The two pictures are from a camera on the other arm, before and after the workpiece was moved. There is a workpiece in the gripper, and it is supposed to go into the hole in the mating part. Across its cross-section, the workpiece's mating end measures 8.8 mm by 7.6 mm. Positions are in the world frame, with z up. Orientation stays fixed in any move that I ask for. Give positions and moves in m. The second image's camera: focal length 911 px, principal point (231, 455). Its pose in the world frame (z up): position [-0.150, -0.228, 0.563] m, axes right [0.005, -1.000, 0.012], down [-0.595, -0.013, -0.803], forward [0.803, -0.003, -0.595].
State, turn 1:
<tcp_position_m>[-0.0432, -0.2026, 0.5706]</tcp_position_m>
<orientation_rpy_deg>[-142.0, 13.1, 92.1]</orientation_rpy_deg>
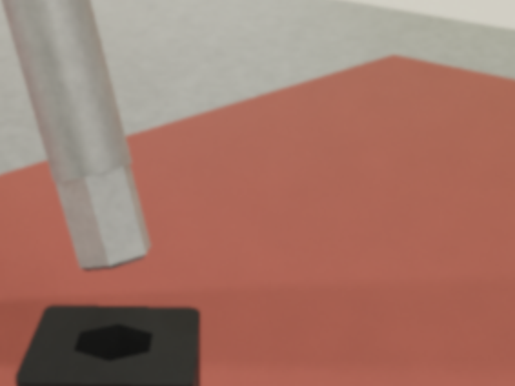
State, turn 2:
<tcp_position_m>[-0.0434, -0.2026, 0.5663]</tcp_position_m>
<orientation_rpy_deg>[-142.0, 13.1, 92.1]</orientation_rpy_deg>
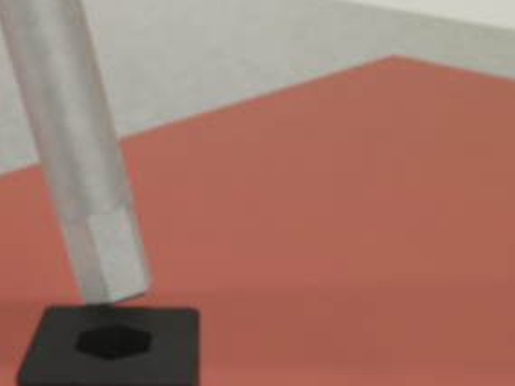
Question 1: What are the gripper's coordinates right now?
[-0.0434, -0.2026, 0.5663]

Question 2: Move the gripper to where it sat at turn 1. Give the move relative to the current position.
[0.0002, 0.0000, 0.0043]

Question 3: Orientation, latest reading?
[-142.0, 13.1, 92.1]
